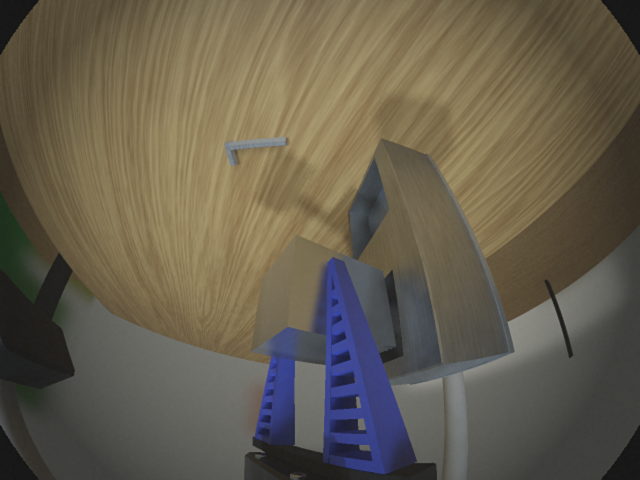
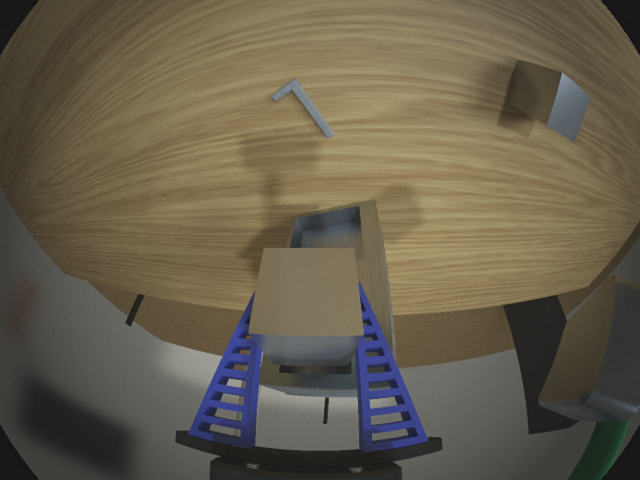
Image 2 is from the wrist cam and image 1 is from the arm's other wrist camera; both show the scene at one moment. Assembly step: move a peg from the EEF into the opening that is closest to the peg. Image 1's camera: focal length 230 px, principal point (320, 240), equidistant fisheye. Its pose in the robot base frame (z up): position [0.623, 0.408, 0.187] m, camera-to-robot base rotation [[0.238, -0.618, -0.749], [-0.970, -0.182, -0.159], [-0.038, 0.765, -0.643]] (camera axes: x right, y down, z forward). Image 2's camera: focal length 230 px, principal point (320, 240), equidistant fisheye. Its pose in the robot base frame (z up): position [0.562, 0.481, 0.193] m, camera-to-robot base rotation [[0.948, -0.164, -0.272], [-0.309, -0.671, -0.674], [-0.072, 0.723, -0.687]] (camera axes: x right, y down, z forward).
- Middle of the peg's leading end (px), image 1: (361, 321)
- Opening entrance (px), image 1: (377, 324)
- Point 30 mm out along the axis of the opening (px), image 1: (324, 320)
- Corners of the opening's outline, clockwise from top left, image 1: (392, 269), (403, 355), (362, 370), (360, 304)
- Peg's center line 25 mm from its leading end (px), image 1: (322, 311)
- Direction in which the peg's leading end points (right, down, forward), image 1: [0.85, 0.36, 0.38]
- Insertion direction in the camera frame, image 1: [0.97, 0.18, 0.16]
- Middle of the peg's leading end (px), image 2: (311, 332)
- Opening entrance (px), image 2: (316, 339)
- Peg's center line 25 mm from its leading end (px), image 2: (309, 314)
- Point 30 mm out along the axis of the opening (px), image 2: (297, 320)
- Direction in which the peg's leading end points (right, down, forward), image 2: [0.00, 0.69, 0.72]
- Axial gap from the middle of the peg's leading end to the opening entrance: 10 mm
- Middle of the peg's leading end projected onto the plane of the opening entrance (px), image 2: (316, 337)
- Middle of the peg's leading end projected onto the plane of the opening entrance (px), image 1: (377, 322)

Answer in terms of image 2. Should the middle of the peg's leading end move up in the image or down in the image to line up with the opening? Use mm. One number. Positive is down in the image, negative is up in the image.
1

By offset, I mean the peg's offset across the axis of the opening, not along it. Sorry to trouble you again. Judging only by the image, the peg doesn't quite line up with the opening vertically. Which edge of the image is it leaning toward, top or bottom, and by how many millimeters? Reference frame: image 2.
Top, 1 mm

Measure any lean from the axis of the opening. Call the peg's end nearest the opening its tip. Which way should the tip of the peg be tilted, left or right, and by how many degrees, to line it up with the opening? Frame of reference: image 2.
Right, 18 degrees

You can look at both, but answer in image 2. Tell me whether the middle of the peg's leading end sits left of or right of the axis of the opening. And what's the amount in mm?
0 mm

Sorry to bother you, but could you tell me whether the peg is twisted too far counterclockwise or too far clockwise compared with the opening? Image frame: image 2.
Counterclockwise

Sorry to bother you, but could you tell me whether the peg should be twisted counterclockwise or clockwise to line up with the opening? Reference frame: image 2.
Clockwise

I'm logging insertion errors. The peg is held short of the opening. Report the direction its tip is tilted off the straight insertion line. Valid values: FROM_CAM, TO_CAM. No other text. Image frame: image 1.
FROM_CAM

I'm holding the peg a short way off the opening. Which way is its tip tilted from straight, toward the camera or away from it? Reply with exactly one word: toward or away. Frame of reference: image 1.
away
